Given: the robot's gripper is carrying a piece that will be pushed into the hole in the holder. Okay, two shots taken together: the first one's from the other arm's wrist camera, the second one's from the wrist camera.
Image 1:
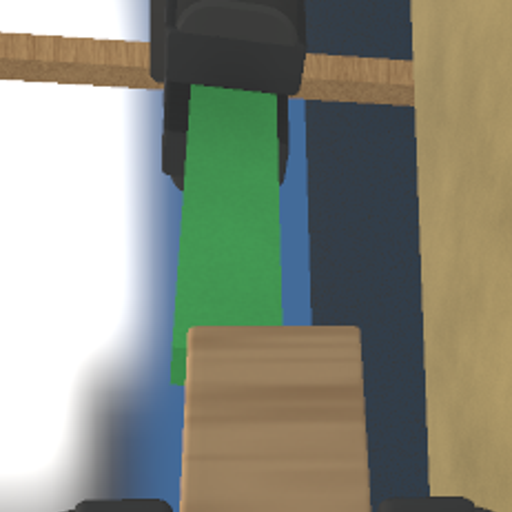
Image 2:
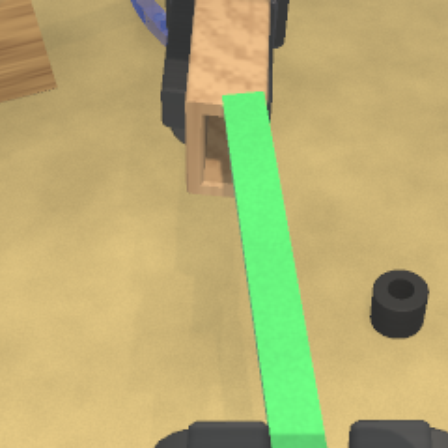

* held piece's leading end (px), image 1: [225, 370]
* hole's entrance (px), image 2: [224, 154]
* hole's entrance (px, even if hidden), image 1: [274, 358]
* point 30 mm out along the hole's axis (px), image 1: [272, 194]
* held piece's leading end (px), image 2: [246, 129]
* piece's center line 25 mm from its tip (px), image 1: [228, 253]
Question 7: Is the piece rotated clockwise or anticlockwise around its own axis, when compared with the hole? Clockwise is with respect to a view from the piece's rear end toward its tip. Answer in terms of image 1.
anticlockwise
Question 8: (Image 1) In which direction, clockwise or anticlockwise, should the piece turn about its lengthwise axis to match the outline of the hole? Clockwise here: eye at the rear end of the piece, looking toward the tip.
clockwise
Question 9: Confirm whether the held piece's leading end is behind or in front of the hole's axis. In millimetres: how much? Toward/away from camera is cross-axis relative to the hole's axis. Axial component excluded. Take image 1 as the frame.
behind, 3.9 mm
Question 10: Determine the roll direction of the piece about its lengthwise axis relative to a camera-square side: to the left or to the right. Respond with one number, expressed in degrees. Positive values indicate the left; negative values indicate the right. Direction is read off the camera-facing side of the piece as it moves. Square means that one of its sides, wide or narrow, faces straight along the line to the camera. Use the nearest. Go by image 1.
-3.9
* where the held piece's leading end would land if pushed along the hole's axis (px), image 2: [246, 126]
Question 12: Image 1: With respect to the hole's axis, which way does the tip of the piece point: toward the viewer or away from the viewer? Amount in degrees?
toward, 8.2°
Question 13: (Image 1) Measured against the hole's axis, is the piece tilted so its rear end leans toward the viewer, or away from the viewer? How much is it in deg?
away, 8.2°
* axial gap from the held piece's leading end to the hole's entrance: 0.7 mm
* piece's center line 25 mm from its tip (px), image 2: [263, 239]
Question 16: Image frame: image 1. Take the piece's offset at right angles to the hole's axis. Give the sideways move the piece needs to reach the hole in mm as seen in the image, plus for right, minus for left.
+6.5 mm
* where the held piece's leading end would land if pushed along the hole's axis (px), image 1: [225, 375]
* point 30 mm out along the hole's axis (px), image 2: [216, 285]
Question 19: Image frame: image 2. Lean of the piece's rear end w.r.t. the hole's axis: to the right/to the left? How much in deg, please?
right, 8.2°
